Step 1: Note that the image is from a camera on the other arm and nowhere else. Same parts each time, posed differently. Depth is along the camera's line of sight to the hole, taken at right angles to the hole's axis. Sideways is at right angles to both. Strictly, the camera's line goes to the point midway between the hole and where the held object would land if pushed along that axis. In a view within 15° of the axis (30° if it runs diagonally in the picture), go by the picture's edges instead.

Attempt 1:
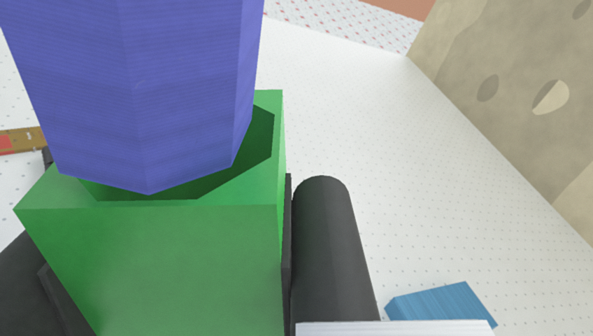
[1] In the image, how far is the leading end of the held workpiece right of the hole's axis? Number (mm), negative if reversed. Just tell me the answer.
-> -3.1
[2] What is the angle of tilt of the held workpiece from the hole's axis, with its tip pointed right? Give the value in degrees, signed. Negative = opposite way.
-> -7
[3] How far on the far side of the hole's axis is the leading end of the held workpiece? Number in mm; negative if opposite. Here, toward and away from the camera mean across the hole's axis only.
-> -1.6
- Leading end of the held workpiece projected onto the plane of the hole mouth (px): [160, 144]
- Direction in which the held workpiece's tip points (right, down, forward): [-0.17, 0.70, 0.70]

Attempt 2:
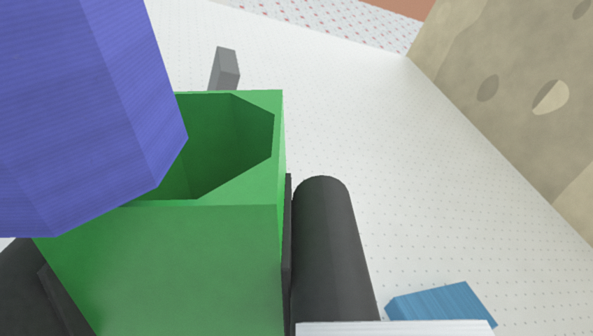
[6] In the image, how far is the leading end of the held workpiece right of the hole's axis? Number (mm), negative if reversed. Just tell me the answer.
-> -15.1
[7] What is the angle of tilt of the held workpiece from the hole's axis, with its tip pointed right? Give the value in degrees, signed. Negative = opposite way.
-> +4
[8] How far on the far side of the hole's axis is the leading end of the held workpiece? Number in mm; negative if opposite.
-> -4.4
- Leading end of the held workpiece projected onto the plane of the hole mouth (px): [85, 176]
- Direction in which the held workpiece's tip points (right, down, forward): [0.11, 0.81, 0.57]

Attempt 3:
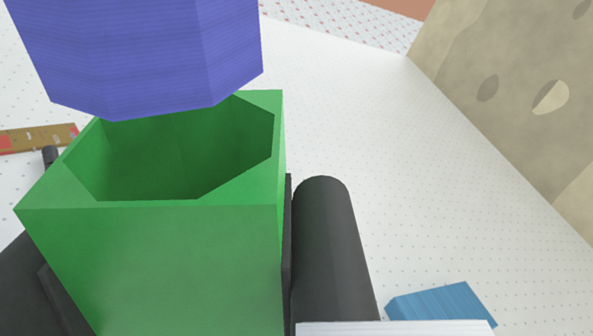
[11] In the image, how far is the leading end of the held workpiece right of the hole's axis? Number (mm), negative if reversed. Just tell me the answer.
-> +0.3
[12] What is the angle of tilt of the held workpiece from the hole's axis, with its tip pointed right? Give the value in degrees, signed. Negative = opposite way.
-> 0
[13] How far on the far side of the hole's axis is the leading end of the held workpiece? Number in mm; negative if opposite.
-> +0.3
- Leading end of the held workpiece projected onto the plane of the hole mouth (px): [179, 134]
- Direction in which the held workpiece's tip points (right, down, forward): [0.02, 0.80, 0.60]

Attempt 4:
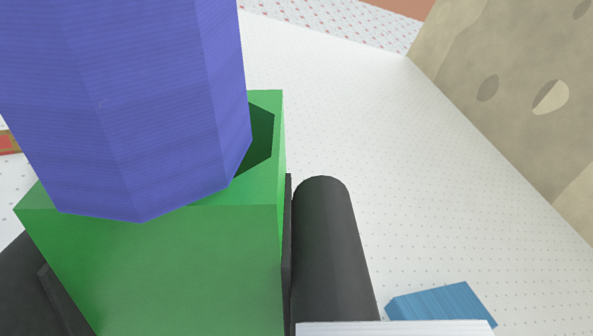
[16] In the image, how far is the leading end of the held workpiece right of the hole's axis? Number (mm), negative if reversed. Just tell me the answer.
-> -4.3
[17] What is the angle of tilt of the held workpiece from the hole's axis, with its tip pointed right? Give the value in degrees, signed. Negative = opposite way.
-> 0
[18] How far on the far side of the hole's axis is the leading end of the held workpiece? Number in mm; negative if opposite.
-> -4.4
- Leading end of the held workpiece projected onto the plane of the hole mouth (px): [155, 154]
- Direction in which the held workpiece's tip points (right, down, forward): [0.02, 0.79, 0.62]

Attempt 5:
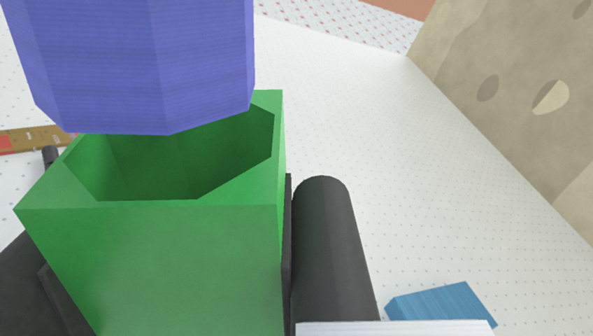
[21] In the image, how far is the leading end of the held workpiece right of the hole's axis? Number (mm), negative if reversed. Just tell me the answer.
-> -1.5
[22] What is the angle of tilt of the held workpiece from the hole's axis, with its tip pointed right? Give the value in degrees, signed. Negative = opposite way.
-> -5
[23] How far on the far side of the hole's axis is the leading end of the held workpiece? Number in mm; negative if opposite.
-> -2.2
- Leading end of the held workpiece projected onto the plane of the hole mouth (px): [170, 144]
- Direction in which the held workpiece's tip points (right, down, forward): [-0.03, 0.86, 0.51]

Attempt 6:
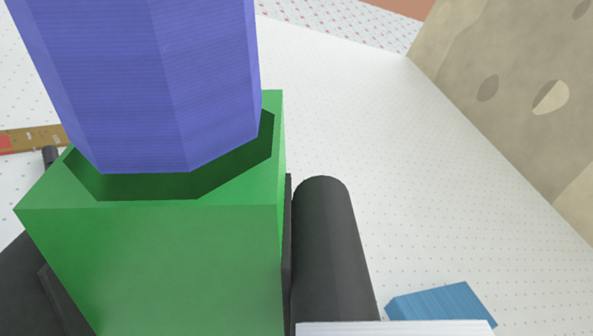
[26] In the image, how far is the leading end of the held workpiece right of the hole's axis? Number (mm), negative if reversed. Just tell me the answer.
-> 0.0
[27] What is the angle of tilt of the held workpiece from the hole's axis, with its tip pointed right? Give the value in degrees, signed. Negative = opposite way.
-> 0
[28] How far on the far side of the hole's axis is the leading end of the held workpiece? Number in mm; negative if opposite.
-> 0.0
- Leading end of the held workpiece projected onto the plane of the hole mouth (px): [177, 135]
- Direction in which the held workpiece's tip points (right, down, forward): [0.02, 0.80, 0.60]

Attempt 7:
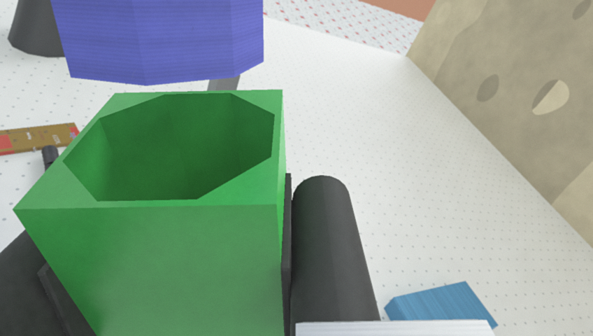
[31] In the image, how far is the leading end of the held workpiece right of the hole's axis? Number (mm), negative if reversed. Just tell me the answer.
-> +1.7
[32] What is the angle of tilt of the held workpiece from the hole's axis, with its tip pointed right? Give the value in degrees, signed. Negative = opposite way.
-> -6
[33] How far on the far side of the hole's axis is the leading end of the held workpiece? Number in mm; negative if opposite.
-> +5.7
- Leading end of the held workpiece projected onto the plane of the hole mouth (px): [183, 119]
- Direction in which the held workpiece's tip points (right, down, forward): [-0.02, 0.89, 0.46]
